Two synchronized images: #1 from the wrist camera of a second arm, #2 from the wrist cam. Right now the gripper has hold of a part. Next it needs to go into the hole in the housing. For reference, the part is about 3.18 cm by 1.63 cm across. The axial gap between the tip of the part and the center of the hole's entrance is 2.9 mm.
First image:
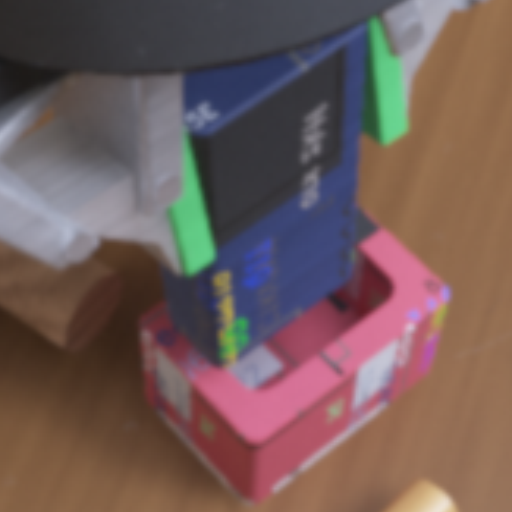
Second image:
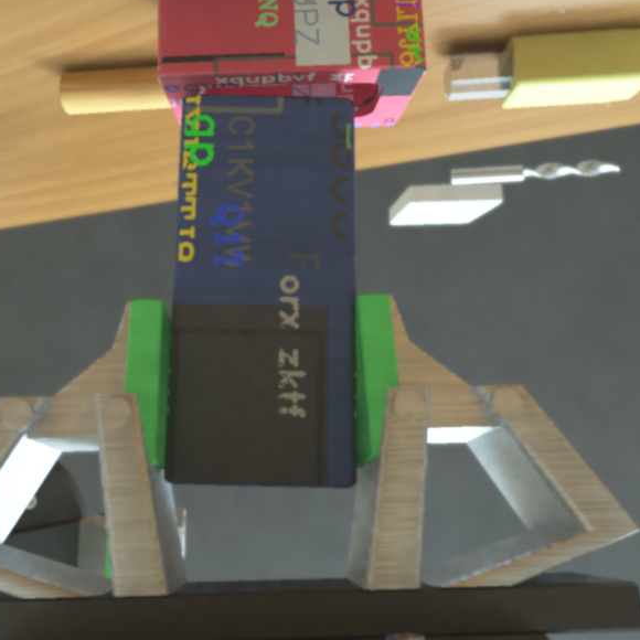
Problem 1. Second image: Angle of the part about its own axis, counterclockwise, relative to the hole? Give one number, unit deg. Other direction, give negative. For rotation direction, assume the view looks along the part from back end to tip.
-1
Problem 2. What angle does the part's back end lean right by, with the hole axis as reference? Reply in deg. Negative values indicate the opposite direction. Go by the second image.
-3
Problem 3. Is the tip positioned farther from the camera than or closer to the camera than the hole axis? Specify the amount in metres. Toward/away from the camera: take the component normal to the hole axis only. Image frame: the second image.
closer, 0.0047 m
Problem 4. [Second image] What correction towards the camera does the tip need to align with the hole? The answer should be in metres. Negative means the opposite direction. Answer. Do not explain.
-0.0047
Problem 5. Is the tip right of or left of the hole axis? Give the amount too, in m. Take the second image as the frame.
left, 0.0043 m
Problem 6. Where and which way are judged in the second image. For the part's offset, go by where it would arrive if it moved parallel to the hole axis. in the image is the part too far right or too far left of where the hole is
too far left
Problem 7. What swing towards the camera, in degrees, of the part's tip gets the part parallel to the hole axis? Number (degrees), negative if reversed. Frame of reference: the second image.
+1
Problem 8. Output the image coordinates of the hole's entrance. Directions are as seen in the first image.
(295, 307)
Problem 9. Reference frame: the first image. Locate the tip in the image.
(260, 295)
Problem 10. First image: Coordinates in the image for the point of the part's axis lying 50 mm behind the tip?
(253, 119)
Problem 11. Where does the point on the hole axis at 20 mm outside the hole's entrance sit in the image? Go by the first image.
(301, 244)
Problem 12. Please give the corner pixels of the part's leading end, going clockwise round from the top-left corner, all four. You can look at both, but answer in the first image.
(167, 314), (299, 221), (353, 275), (220, 371)
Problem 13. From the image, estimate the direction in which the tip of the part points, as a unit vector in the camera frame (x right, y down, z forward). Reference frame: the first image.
[0.04, 0.46, 0.89]
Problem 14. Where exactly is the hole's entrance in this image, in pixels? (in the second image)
(290, 103)
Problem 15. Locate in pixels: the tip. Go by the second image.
(268, 110)
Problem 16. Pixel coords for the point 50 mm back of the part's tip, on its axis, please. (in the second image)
(262, 376)
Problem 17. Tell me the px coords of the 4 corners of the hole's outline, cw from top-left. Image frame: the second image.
(195, 87), (386, 81), (371, 117), (207, 122)
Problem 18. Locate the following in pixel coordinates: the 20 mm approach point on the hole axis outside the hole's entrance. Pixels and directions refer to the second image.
(293, 201)
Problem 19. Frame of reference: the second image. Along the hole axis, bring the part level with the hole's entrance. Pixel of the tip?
(267, 96)
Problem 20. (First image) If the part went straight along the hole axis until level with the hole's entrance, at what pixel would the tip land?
(260, 303)
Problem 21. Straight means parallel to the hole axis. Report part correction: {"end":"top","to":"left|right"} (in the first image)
{"end":"top","to":"right"}
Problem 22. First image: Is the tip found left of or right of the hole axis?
left
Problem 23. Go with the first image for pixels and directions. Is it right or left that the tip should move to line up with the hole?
right
